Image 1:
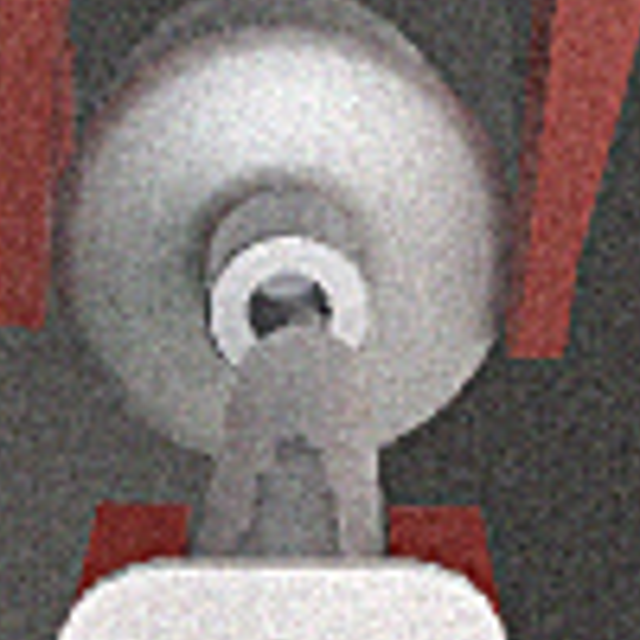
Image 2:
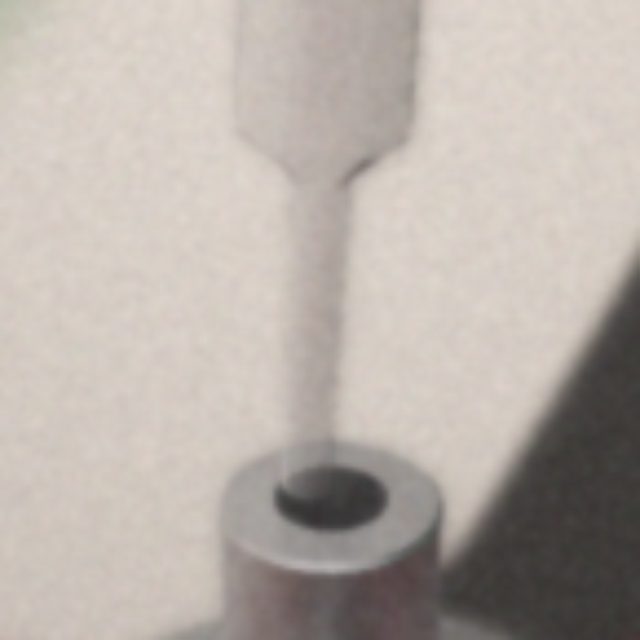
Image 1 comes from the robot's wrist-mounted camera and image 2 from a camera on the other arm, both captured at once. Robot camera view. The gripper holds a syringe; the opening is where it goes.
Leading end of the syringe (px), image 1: (306, 325)
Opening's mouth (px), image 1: (289, 312)
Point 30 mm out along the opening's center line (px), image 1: (297, 404)
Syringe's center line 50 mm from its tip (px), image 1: (295, 480)
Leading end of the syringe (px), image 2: (306, 485)
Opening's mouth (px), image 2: (331, 497)
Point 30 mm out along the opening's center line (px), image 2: (331, 40)
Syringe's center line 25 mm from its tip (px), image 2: (323, 122)
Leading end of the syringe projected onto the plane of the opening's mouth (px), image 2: (307, 488)
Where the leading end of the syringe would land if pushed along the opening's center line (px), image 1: (305, 324)
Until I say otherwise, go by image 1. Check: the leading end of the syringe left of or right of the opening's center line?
Right
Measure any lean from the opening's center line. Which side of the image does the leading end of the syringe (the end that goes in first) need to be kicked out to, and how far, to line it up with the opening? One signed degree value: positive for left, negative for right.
2°
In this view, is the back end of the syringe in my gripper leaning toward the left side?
Yes
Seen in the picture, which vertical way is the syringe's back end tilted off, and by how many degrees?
Up, 2°
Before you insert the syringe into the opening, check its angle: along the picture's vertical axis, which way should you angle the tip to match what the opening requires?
Up
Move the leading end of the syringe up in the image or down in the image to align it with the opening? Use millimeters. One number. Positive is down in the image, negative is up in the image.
-1
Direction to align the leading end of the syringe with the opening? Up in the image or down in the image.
Up
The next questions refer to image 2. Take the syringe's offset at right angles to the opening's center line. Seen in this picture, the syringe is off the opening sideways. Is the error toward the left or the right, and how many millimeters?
Toward the left, 1 mm
